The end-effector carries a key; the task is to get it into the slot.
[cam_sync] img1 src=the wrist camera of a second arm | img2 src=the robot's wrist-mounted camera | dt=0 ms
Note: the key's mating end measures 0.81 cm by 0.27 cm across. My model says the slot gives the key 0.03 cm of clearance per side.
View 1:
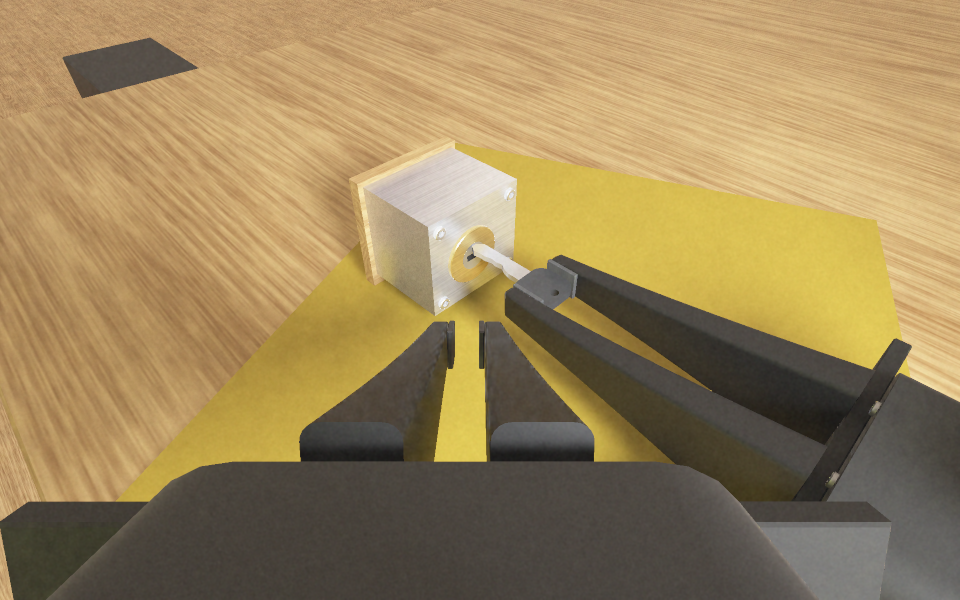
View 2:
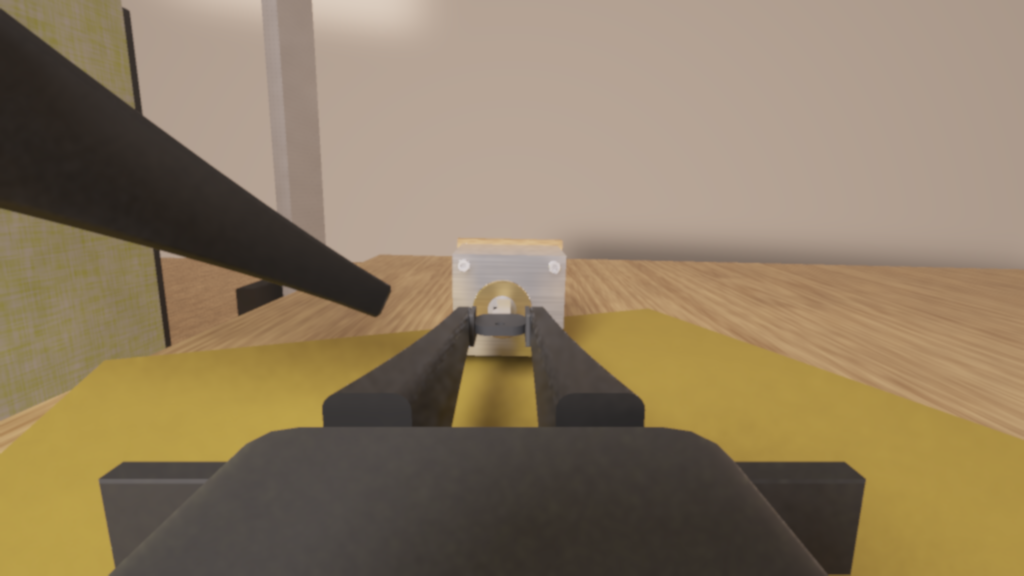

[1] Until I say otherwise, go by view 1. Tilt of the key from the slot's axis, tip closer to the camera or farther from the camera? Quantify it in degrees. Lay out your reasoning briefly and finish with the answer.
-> If it were straight, the key would be seen about 55° from end-on
It's seen about 55° from end-on
Its rear end leans 55 - 55 = 0°
So: 0 degrees

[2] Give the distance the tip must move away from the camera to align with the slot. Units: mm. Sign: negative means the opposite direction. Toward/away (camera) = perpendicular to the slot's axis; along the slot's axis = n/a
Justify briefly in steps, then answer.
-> View 1: tip at (473, 247), slot at (473, 255)
View 2: tip at (502, 301), slot at (502, 310)
Let g be the gap along the axis, d the offset away from view 1's camera, and s the offset downward in view 1
s ≈ -3.1 mm
In view 1 it looks -1.8 mm out along the axis: 0.82 g + 0.57 d = -1.8
In view 2 it looks -0.3 mm across the axis (right is positive): 0.72 d - 0.69 s = -0.3
Solving: g = 0.2 mm, d = -3.4 mm
So: 3.4

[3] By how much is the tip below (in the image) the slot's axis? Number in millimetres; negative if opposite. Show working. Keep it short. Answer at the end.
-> Tip at (473, 247), slot at (473, 255)
Gap along the axis ≈ 0.1 mm
Pushed straight in, it lands at (473, 247)
Its miss has a component of 6.7 px up in the image
Scale that way ≈ 2.16 px/mm
Offset = 6.7 / 2.16 = 3.1 mm
So: -3.1

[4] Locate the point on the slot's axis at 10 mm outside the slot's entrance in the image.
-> (489, 264)

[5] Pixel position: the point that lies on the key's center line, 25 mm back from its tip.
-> (513, 271)

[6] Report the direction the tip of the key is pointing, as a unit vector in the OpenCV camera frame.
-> [-0.71, -0.47, 0.53]

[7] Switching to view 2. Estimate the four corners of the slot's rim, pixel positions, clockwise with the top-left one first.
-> (493, 306), (511, 307), (511, 313), (493, 313)

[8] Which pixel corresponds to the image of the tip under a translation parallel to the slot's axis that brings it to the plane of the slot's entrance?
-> (502, 301)
